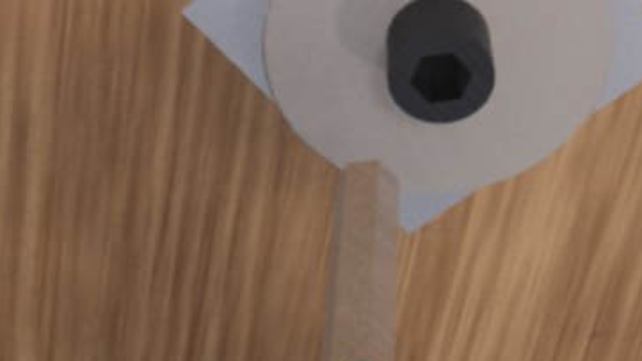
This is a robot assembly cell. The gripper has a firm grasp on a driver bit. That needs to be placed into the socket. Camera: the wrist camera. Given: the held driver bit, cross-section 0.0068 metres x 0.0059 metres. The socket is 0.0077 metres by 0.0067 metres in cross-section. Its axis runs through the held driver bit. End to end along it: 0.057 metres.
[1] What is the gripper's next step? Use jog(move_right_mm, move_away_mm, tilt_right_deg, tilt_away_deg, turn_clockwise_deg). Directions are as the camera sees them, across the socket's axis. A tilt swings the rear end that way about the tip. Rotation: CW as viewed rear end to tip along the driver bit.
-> jog(8.7, 2.1, 2, -1, 0)
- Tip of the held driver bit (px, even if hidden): (367, 181)
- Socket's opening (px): (441, 78)
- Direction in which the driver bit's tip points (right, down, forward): [0.05, -0.47, 0.88]
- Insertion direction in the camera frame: [0.02, -0.46, 0.89]
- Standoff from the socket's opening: 23.3 mm
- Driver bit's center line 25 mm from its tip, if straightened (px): (367, 346)
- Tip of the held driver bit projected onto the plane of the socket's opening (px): (368, 66)
